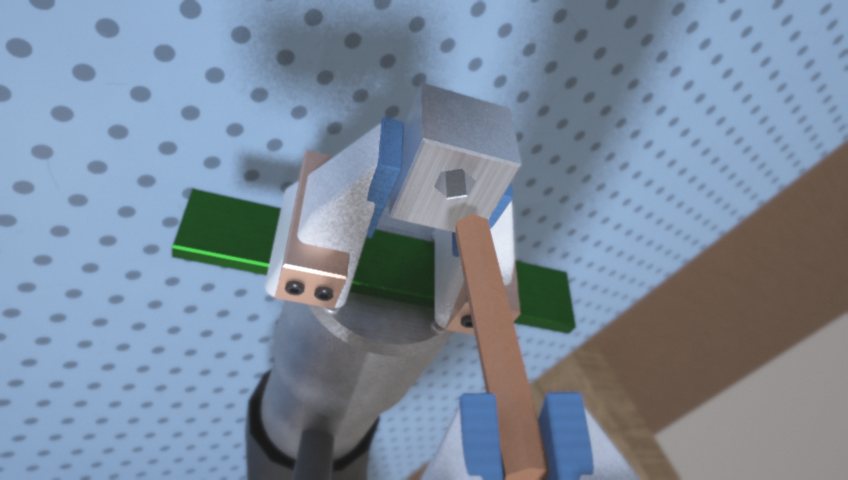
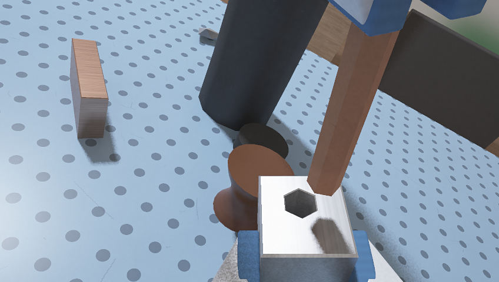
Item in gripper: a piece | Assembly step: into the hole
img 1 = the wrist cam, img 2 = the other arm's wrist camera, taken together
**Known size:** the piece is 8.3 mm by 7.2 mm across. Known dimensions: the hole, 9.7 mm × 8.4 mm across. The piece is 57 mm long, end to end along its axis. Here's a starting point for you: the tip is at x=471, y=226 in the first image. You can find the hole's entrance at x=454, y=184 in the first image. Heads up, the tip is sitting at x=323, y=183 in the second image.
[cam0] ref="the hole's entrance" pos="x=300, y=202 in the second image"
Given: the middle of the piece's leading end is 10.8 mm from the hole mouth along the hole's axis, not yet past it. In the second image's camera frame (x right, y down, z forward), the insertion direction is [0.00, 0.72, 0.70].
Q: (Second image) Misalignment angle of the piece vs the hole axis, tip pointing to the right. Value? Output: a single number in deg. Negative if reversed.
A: -4
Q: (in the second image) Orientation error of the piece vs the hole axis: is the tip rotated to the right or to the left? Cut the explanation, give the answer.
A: left
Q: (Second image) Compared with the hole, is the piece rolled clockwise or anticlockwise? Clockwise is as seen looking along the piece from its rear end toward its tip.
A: anticlockwise
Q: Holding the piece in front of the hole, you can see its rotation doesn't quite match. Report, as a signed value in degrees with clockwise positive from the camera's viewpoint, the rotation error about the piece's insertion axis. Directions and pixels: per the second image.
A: -20 degrees
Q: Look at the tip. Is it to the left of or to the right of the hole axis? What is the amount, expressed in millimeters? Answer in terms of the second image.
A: right, 5 mm
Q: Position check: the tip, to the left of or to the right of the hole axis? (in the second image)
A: right
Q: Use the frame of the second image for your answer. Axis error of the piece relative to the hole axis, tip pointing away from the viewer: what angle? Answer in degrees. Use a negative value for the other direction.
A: -3
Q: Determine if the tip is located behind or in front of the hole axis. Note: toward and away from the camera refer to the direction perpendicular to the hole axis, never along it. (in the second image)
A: in front
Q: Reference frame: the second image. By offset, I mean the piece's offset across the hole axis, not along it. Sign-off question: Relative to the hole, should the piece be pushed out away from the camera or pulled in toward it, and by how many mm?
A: Out away from the camera, 1 mm
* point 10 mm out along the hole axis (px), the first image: x=456, y=214
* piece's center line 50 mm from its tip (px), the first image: x=517, y=436
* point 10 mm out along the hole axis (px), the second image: x=304, y=179
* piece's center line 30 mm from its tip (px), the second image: x=357, y=81
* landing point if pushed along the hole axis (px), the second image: x=317, y=208
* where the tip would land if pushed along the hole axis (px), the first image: x=468, y=194
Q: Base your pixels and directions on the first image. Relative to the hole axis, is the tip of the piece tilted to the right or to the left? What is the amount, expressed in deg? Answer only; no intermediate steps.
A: left, 5°
